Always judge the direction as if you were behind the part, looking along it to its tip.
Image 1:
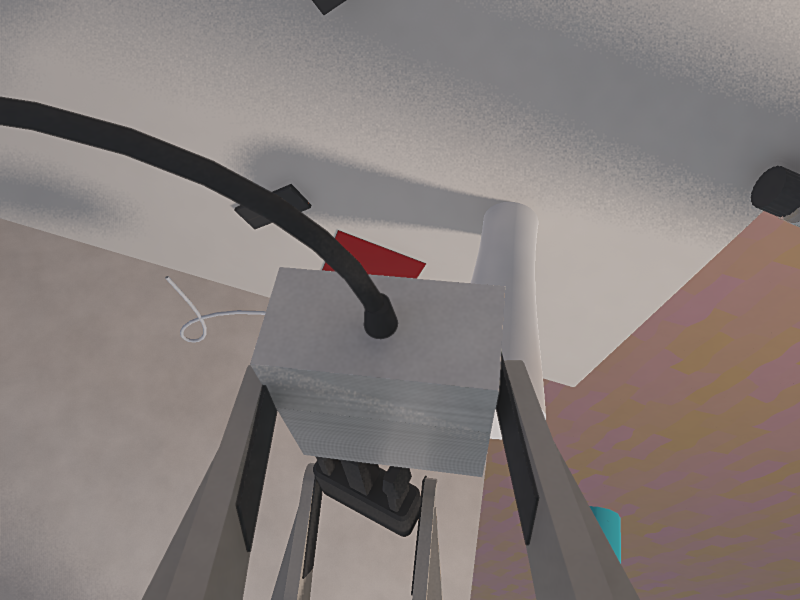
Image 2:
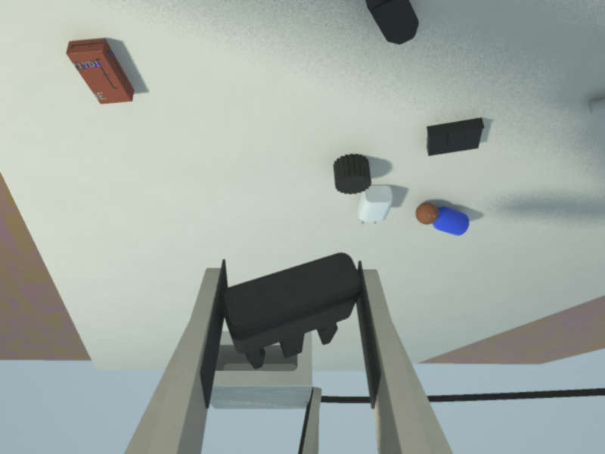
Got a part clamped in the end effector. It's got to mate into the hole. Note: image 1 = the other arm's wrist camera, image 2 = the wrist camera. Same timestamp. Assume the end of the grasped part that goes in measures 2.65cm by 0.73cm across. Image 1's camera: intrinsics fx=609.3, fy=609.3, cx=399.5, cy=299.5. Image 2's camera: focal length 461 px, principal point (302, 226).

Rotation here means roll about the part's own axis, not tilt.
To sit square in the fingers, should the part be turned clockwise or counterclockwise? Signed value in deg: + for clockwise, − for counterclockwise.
19.8
